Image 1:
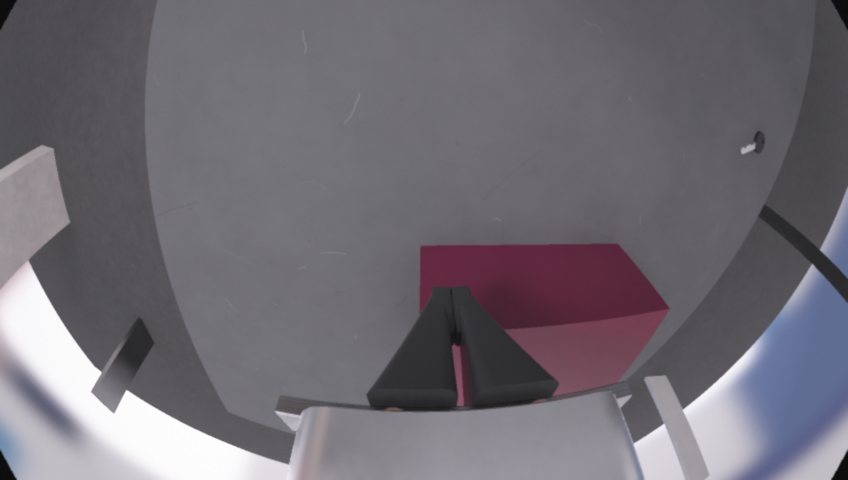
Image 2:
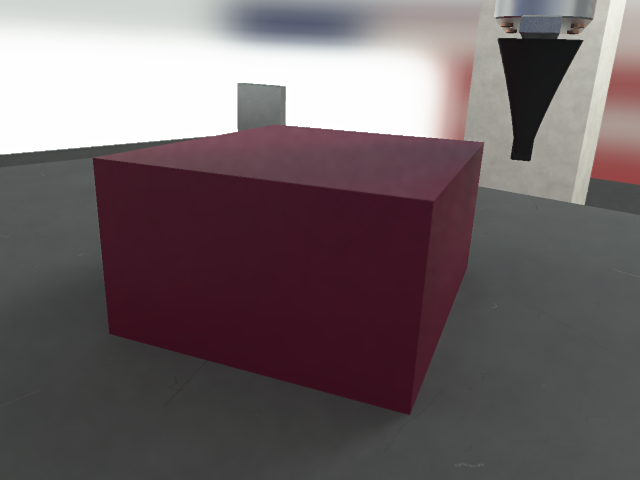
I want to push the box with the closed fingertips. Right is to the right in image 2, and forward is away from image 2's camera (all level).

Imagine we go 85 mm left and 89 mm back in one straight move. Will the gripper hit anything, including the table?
Yes.
